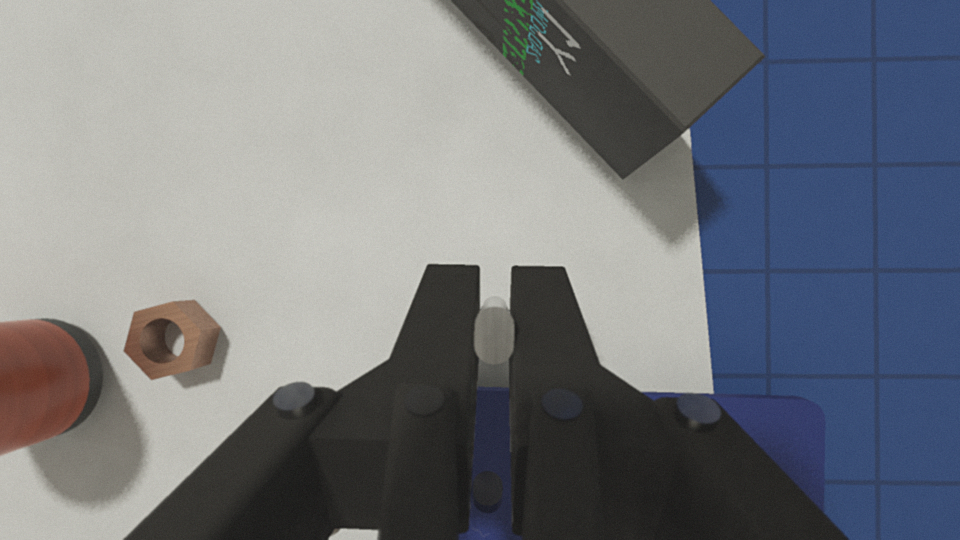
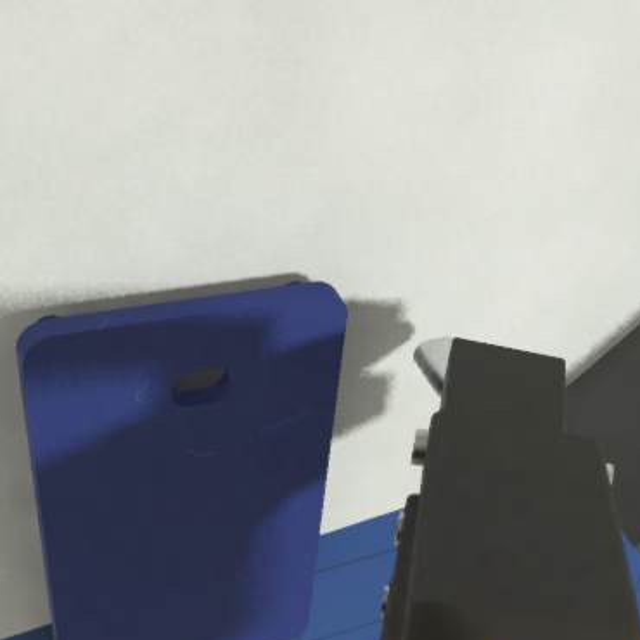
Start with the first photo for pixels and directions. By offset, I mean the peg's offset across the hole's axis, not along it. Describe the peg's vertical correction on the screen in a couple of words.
Move it down
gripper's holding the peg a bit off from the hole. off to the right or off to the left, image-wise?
to the right
